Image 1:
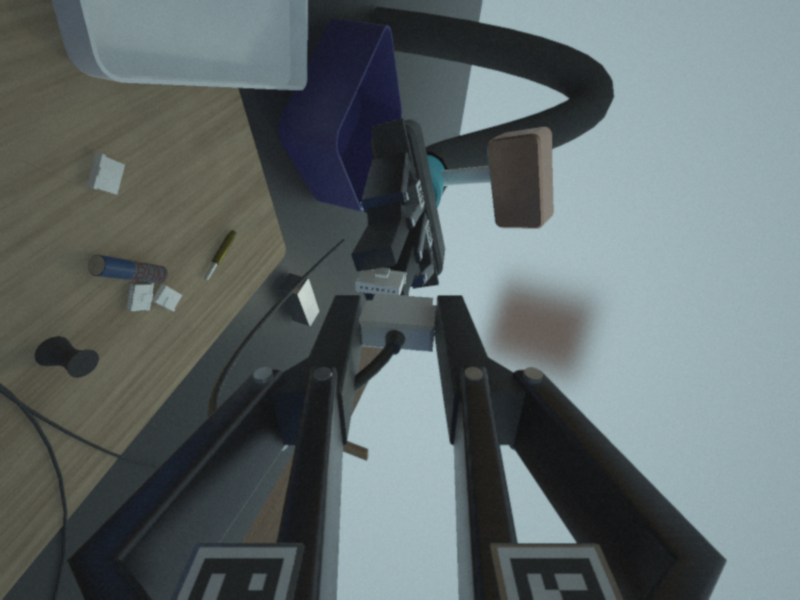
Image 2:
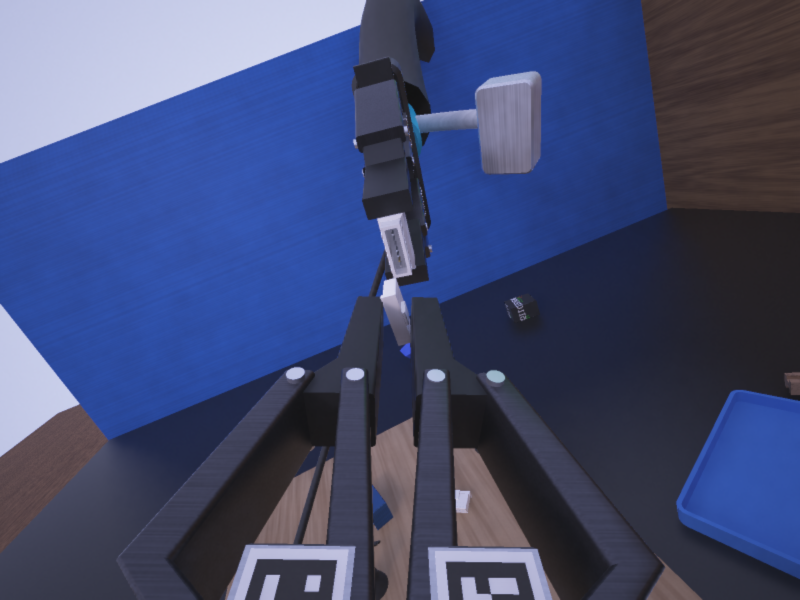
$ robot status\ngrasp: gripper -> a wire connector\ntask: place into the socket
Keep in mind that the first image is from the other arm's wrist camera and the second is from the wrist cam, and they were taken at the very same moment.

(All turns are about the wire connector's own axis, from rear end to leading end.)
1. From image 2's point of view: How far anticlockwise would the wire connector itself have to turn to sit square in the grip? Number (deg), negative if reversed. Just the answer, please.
-18
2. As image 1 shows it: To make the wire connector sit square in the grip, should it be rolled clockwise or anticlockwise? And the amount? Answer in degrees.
18° anticlockwise
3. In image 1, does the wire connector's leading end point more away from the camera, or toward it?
Toward
